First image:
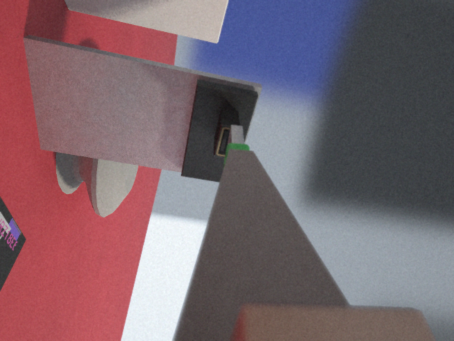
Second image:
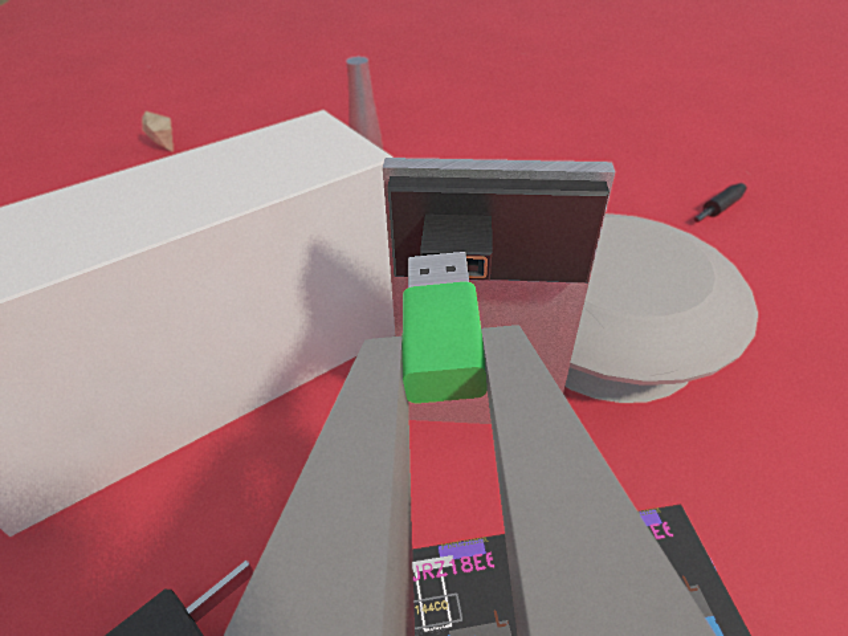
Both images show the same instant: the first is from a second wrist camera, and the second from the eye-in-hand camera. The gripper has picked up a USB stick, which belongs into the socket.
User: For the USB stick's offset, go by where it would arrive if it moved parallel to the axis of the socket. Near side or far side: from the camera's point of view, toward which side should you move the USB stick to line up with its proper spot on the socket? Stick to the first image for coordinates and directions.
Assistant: Far side
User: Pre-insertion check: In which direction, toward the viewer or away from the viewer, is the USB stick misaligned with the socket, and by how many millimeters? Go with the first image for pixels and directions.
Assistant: Toward the viewer, 3 mm
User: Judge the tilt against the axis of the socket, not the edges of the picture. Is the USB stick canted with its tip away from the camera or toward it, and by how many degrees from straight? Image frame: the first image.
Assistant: Tip toward the camera, 5.8°
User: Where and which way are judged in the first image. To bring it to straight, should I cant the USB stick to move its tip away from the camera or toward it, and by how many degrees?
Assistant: Tip away from the camera, 5.8°
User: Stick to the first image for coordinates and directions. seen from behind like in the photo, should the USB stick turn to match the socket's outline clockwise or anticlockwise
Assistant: clockwise
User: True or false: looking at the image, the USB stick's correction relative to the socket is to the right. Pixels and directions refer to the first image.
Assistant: False
